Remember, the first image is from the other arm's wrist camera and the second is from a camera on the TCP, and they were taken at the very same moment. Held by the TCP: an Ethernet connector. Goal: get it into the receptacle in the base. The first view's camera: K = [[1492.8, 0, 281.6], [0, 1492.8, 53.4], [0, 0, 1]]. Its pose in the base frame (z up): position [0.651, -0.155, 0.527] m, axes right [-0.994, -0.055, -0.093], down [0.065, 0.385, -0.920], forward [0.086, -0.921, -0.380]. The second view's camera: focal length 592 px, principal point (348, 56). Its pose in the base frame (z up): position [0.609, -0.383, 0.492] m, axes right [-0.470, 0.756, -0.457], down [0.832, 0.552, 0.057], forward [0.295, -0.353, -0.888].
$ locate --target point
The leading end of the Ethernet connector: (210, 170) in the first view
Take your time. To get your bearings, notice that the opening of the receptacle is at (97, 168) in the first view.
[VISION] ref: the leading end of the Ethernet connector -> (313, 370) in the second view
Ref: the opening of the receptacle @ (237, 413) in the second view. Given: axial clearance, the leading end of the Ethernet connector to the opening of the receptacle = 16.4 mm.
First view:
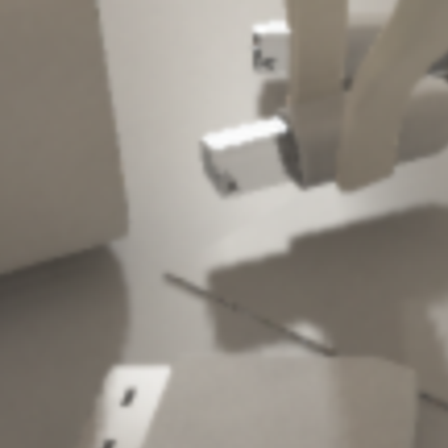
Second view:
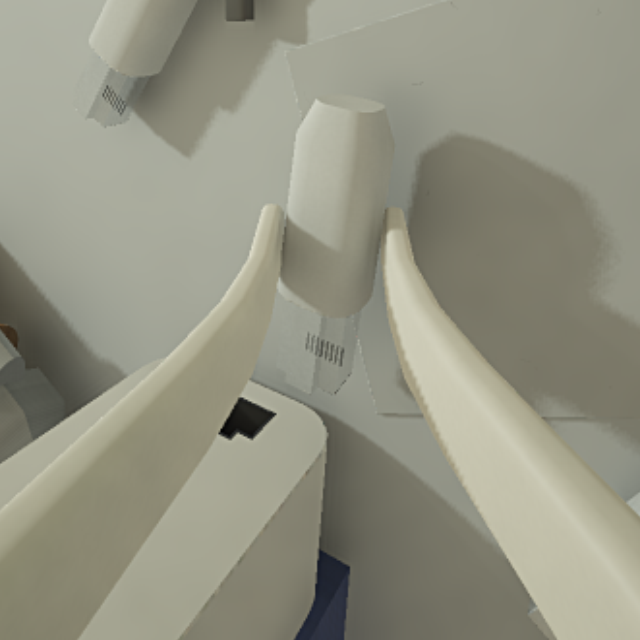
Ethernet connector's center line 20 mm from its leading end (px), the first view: (313, 143)
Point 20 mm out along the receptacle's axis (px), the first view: (197, 141)
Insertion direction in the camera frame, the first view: [-0.91, 0.23, -0.34]
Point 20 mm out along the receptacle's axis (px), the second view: (243, 315)
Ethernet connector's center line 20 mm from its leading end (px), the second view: (328, 264)
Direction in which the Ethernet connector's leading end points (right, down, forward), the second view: [-0.13, 0.98, 0.16]
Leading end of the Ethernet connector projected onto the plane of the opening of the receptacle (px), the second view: (307, 457)
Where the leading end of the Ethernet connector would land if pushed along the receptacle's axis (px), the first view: (124, 194)
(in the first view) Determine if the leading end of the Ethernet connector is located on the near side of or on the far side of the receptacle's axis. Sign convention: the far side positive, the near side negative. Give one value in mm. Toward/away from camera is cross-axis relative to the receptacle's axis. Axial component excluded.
-16
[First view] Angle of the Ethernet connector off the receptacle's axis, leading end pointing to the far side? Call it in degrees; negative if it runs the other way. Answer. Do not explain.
4
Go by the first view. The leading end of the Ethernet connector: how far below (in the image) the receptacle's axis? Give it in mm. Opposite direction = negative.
6
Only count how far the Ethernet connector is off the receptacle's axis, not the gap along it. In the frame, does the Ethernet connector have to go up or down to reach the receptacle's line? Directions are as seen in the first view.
It has to go up in the frame.
